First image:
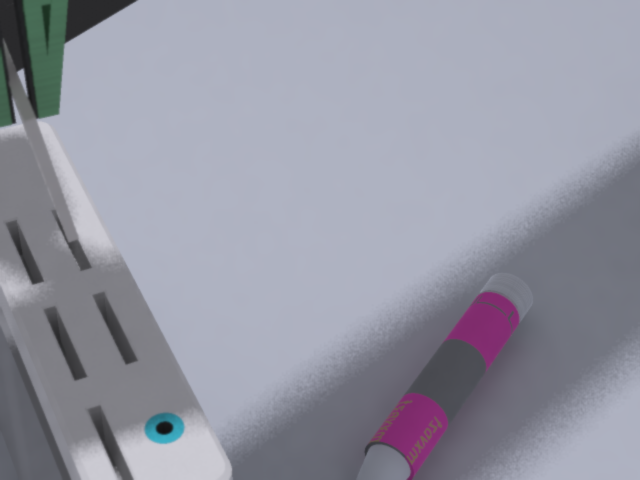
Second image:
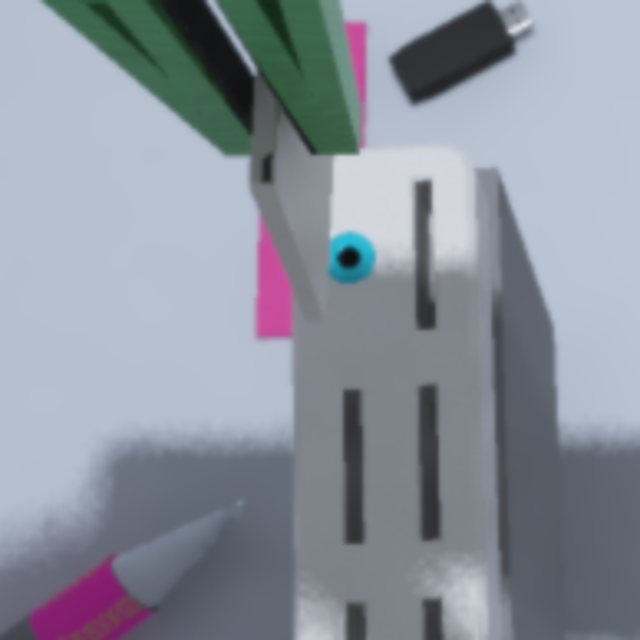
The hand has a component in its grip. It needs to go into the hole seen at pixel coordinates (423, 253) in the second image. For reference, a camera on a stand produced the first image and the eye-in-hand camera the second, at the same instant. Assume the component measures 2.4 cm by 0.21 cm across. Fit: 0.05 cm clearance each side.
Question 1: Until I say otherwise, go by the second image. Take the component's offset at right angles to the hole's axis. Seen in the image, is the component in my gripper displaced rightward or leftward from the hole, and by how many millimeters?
Rightward, 1 mm
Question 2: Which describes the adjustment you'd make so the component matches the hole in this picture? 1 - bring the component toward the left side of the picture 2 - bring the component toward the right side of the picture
1
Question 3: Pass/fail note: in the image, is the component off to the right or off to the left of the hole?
Off to the right
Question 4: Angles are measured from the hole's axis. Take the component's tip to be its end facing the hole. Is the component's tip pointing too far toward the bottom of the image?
Yes
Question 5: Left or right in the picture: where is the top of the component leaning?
Right
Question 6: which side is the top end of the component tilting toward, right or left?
right
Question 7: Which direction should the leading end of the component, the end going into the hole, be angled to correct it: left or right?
right
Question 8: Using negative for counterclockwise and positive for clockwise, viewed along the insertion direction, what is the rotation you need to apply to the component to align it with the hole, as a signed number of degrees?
-3°
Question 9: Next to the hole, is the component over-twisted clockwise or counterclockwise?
clockwise
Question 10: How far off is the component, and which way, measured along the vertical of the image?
17 mm toward the bottom
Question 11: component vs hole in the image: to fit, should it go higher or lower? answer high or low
high
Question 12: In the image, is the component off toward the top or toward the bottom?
Bottom
